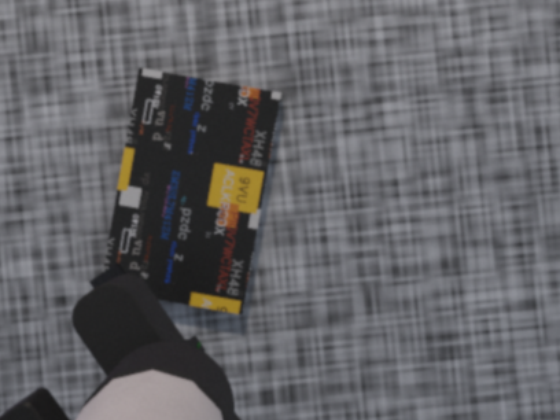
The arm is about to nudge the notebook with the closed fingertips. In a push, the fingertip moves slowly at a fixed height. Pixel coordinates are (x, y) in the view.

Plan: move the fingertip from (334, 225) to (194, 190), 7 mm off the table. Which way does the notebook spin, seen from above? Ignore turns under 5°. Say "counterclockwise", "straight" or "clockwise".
straight

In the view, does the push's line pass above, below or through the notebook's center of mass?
Through it

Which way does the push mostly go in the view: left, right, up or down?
left
